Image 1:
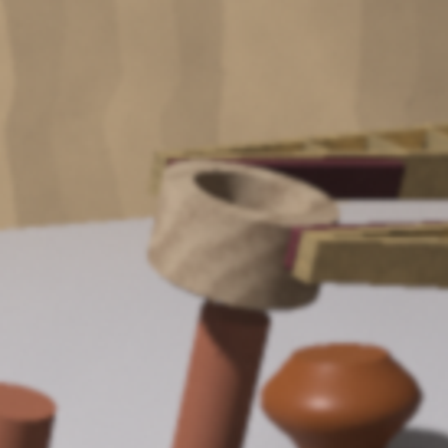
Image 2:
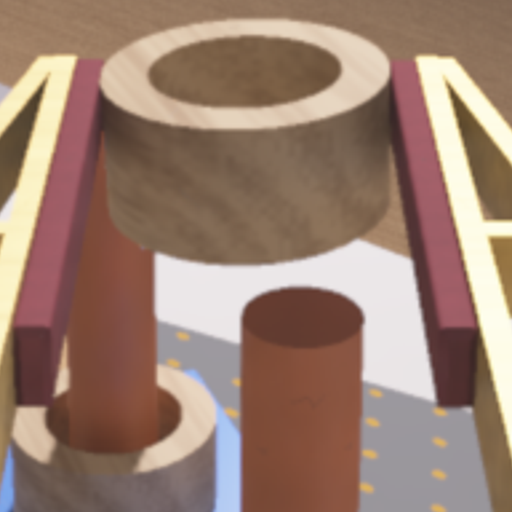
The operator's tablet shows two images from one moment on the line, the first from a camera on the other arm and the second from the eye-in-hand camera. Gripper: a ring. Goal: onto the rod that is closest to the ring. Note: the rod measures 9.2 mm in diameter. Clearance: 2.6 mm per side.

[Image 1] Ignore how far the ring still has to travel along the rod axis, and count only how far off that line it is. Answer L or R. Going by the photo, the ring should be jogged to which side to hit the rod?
R
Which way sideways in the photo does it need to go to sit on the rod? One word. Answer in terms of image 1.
right
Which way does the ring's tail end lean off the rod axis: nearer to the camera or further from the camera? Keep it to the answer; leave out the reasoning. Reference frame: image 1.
nearer
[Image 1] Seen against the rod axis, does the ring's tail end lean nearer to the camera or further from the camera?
nearer
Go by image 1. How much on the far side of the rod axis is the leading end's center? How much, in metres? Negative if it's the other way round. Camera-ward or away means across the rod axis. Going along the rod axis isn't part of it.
-0.0067
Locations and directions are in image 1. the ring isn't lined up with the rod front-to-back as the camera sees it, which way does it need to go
back, away from the camera
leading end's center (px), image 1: (232, 275)
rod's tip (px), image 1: (236, 312)
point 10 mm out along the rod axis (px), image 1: (253, 236)
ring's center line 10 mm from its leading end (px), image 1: (251, 197)
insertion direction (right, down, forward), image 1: [-0.21, 0.89, 0.40]
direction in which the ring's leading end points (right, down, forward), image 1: [-0.23, 0.88, 0.42]
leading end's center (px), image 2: (249, 201)
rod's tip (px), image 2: (302, 316)
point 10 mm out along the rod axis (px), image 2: (304, 192)
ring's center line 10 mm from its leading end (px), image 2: (245, 77)
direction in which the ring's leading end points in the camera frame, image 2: [0.03, 0.94, 0.33]
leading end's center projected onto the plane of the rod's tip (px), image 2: (249, 279)
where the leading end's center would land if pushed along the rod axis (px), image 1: (221, 326)
